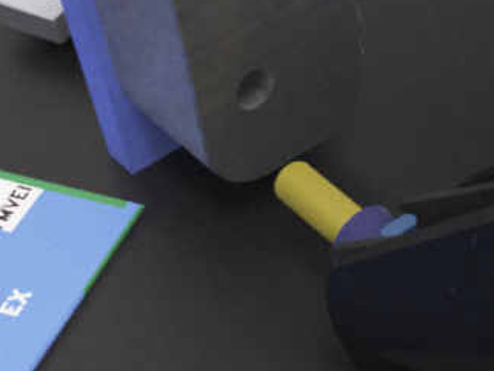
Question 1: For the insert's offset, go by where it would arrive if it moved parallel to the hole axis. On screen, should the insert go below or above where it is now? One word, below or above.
above
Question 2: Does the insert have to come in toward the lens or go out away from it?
in
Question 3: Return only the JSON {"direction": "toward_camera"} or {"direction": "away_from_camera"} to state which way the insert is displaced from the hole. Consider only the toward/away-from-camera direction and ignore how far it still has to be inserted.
{"direction": "away_from_camera"}
